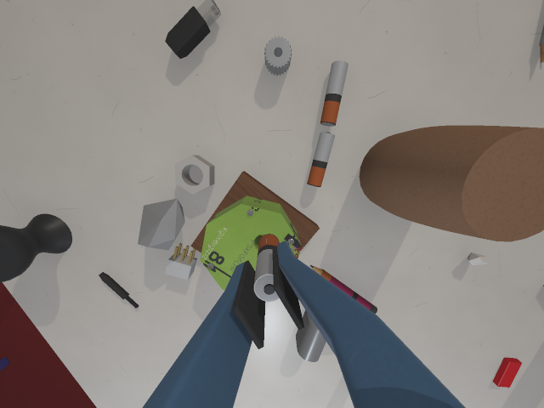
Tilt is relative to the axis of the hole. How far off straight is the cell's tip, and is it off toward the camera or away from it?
2°, away from the camera
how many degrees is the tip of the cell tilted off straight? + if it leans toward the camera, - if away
-2°
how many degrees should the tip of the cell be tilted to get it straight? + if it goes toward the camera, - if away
+2°
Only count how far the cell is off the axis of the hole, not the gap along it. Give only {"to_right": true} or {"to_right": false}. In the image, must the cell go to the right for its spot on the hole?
{"to_right": false}
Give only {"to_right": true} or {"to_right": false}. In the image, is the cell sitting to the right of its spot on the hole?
{"to_right": true}
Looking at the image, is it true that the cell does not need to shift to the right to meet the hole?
Yes
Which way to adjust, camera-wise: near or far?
Far.
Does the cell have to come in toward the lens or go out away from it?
out
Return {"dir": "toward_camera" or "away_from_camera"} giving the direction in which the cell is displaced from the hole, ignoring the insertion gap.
{"dir": "toward_camera"}
